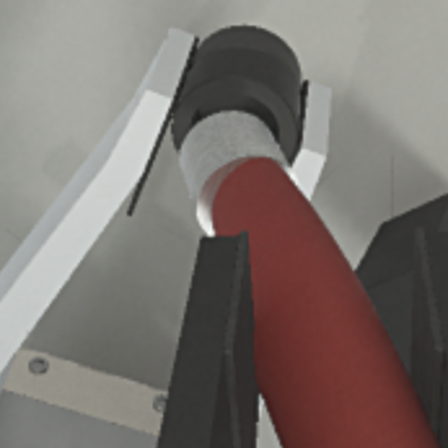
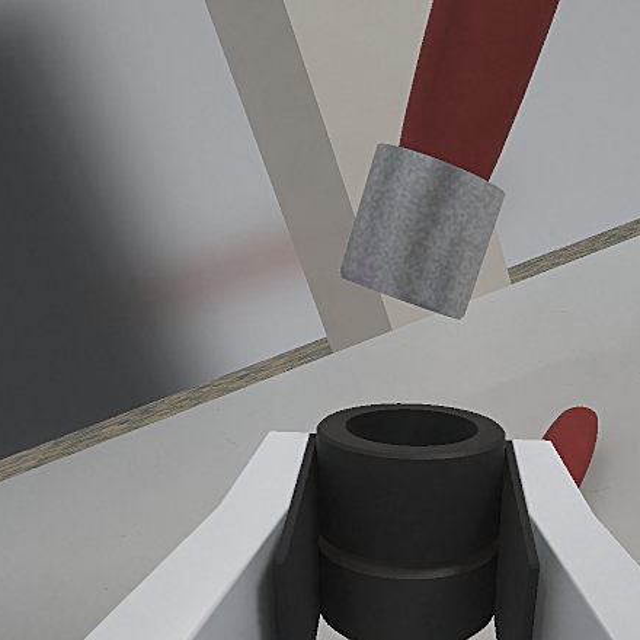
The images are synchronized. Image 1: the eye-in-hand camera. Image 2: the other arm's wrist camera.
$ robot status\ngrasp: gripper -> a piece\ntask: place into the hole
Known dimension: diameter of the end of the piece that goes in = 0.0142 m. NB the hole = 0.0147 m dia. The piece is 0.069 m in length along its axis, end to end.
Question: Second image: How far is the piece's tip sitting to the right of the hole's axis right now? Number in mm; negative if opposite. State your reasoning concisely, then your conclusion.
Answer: Tip at (401, 298), hole at (412, 426)
Gap along the axis ≈ 13.2 mm
Pushed straight in, it lands at (399, 416)
Its miss has a component of 13.1 px to the left
Scale that way ≈ 8.94 px/mm
Offset = 13.1 / 8.94 = 1.5 mm
=> -1.5

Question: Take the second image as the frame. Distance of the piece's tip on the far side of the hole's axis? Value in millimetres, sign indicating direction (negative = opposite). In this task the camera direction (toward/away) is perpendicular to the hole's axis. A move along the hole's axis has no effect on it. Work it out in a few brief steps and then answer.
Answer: The second image: tip at (401, 298), hole at (412, 426)
The first image: tip at (226, 152), hole at (234, 133)
Let g be the gap along the axis, d the offset away from the second image's camera, and s the offset to the right in the second image
s ≈ -1.5 mm
In the second image it looks 13.7 mm out along the axis: 0.96 g + 0.28 d = 13.7
In the first image it looks 2.8 mm out along the axis: 0.49 g - 0.86 d + 0.17 s = 2.8
Solving: g = 13.1 mm, d = 3.9 mm
=> +3.9

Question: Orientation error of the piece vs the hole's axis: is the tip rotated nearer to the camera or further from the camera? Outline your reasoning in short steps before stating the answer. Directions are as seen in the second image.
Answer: If it were straight, the piece would be seen about 82° from end-on
It's seen about 89° from end-on
Its tail end leans 89 - 82 = 7° further from the camera, so its tip points nearer to the camera
=> nearer

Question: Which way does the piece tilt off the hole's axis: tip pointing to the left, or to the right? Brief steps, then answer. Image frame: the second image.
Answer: Tip at (401, 298)
20 mm back along its center line: (461, 109)
If it were straight, that would be at (404, 93)
The difference has a component of 57.4 px to the right
At about 9.89 px/mm, that's 57.4 / 9.89 = 5.8 mm
Its tail end leans asin(5.8 / 20) = 17° that way, so its tip points to the left
=> left
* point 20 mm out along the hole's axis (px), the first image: (222, 200)
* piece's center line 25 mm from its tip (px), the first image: (271, 249)
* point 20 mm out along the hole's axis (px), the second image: (416, 236)
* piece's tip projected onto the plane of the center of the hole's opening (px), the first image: (234, 111)
